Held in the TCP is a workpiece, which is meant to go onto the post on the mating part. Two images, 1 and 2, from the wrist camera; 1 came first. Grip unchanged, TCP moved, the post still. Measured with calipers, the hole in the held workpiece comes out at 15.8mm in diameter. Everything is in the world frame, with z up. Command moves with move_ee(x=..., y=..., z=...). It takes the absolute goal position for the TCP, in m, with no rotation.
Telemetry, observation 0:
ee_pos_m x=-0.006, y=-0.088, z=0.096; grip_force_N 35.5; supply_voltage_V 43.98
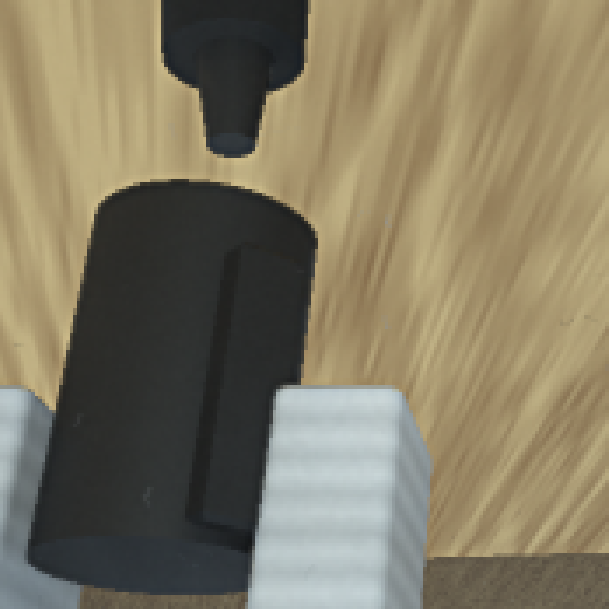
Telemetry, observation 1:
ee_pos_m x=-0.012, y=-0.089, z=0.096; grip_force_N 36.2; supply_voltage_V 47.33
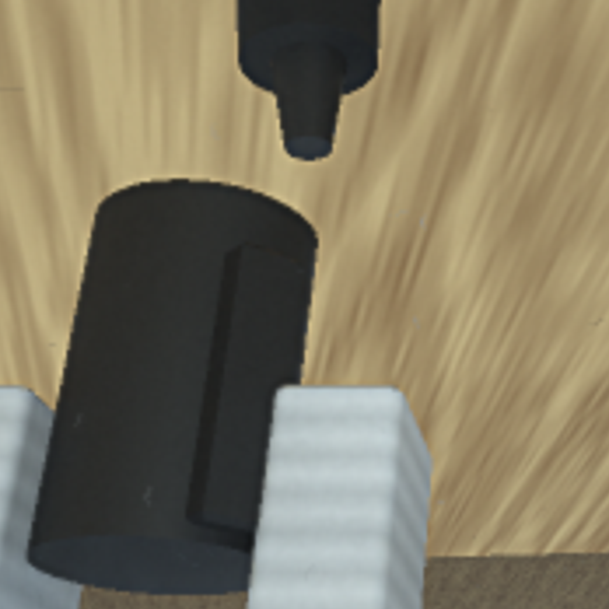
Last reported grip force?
36.2 N
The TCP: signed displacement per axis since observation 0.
x=-0.006, y=-0.001, z=0.000
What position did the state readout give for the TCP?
x=-0.012, y=-0.089, z=0.096
